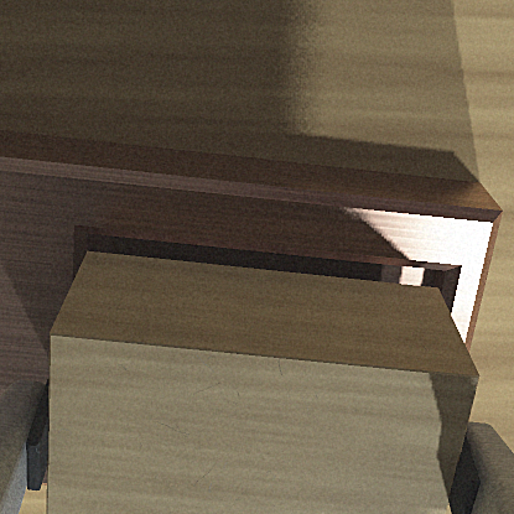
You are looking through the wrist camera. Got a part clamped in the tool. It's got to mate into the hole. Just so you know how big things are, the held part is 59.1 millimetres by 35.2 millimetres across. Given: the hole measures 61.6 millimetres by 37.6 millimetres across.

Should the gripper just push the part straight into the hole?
Yes. It's lined up and straight, so guide it straight in.
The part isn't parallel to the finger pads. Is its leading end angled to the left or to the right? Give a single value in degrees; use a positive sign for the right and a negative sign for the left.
0
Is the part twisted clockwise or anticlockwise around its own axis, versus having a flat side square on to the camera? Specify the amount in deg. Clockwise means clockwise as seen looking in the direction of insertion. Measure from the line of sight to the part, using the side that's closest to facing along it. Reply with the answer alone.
6° clockwise
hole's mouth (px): [256, 355]
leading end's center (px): [252, 362]
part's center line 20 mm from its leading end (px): [253, 419]
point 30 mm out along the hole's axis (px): [258, 445]
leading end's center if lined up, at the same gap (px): [256, 360]
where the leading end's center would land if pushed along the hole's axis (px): [252, 357]
